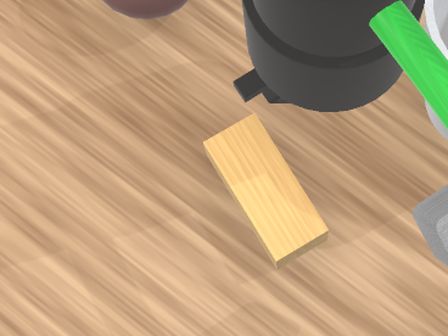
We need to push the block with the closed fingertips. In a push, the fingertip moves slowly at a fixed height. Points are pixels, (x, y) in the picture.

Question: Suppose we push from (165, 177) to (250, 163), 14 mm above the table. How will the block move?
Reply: It slides, and turns clockwise by about 35° (seen from above).
